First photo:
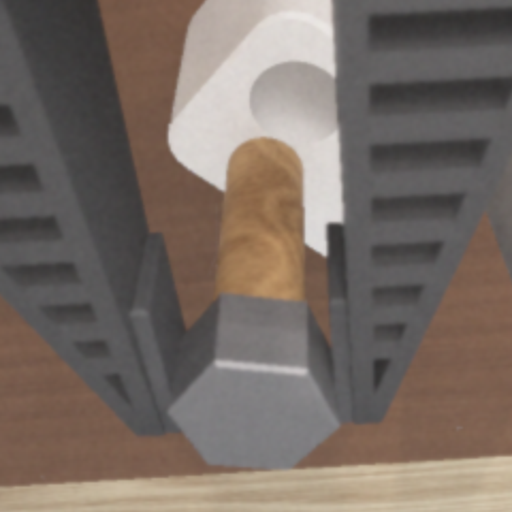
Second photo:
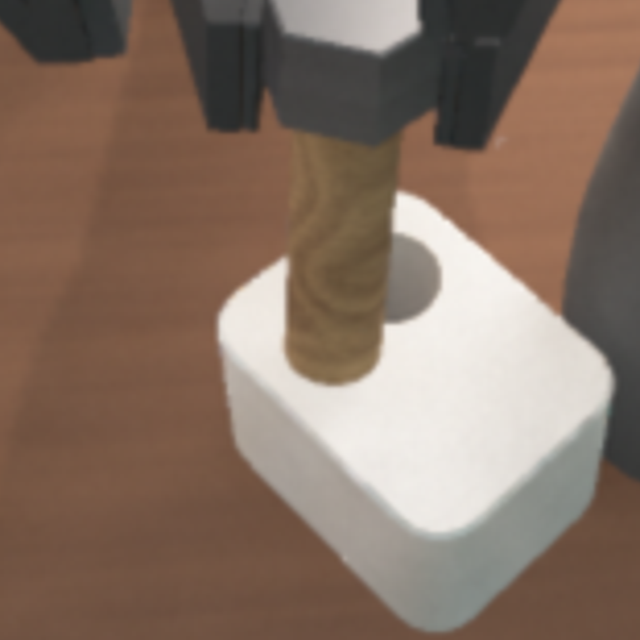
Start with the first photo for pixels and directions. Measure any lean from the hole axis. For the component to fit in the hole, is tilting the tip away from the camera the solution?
No
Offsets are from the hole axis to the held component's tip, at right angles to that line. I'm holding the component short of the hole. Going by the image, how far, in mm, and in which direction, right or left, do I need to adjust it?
5 mm, right
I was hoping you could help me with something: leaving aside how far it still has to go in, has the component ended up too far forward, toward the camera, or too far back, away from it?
back
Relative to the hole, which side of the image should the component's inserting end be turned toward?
Right
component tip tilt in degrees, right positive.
-2
